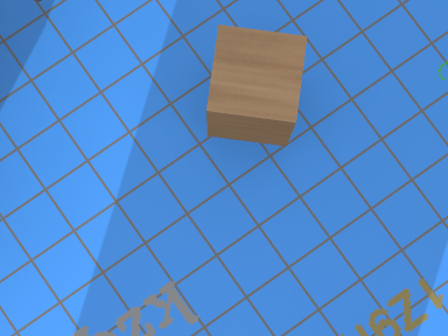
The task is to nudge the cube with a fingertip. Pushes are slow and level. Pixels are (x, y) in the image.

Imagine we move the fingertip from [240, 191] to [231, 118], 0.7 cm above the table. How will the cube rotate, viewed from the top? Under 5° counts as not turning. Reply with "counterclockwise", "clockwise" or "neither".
clockwise
